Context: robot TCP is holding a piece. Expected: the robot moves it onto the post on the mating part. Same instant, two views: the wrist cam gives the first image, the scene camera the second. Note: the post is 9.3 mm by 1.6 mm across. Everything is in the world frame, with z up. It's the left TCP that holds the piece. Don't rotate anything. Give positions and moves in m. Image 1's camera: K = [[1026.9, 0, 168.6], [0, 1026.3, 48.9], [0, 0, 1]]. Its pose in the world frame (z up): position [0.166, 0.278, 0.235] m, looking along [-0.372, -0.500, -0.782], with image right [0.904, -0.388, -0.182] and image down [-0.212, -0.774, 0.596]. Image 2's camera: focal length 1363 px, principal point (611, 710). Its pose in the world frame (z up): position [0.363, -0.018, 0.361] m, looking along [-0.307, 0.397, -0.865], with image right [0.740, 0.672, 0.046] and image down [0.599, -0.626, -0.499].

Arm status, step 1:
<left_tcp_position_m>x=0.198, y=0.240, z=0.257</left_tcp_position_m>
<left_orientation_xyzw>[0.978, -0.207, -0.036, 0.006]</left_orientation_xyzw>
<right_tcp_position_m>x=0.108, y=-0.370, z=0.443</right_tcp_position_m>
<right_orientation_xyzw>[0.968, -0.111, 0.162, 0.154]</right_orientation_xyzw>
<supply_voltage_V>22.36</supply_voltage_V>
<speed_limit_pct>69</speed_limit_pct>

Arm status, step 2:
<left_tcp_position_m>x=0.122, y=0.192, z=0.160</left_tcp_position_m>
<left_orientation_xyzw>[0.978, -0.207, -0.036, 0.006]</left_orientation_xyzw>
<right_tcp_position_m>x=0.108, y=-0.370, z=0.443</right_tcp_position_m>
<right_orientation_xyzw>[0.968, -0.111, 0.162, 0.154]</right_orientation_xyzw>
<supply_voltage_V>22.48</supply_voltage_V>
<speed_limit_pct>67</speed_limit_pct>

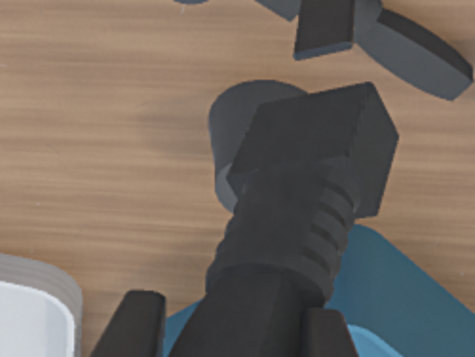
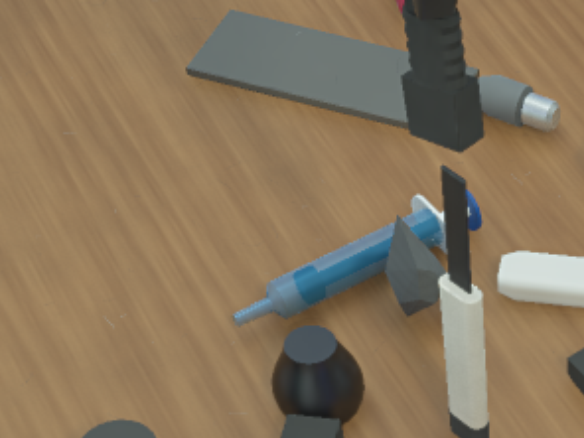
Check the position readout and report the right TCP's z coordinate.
0.443 m
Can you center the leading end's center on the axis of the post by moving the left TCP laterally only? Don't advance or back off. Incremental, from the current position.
x=-0.001, y=0.002, z=0.000
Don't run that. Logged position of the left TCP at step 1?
x=0.198, y=0.240, z=0.257
